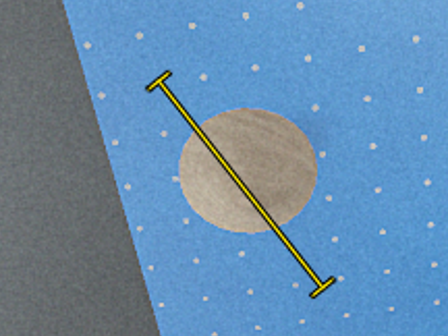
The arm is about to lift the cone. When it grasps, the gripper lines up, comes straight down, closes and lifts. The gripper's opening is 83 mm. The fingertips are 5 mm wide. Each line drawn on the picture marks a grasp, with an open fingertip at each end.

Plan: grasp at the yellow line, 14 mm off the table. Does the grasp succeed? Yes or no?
No
